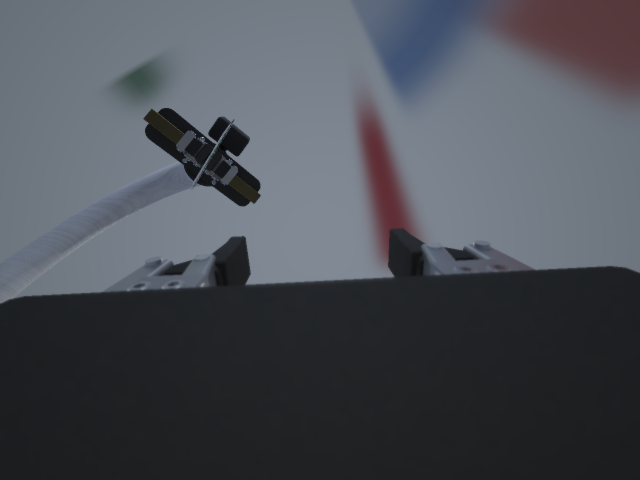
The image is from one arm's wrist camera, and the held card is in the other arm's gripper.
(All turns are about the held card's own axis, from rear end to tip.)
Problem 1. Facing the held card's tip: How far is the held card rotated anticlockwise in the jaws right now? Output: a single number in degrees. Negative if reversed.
+7
